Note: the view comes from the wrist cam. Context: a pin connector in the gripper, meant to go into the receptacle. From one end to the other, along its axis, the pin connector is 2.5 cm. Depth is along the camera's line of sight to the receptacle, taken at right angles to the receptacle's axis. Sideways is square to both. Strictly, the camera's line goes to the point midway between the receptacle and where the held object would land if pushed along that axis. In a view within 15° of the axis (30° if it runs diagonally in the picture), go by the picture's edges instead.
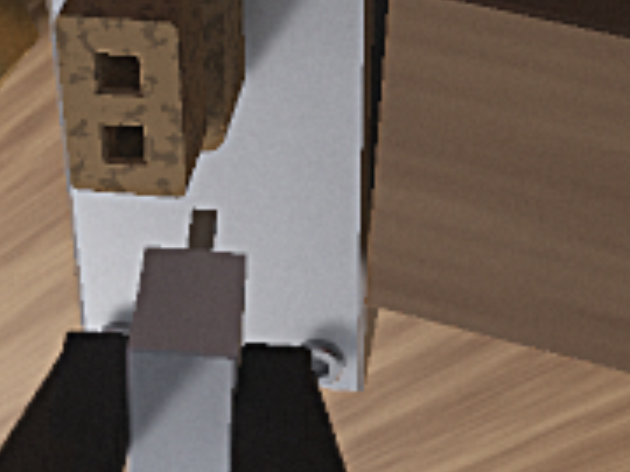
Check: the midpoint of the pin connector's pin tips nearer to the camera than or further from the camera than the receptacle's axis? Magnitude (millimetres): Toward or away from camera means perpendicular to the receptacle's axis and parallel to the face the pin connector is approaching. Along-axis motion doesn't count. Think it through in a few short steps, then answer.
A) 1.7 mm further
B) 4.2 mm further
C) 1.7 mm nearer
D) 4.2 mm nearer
Leading end at (203, 254), receptacle at (121, 109)
Gap along the axis ≈ 11.7 mm
Pushed straight in, it lands at (224, 186)
Its miss has a component of 35.1 px further from the camera
Scale that way ≈ 8.28 px/mm
Offset = 35.1 / 8.28 = 4.2 mm
=> B
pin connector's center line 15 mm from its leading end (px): (190, 352)
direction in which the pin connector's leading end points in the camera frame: [0.02, -0.64, 0.76]
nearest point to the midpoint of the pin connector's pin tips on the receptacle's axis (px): (94, 174)
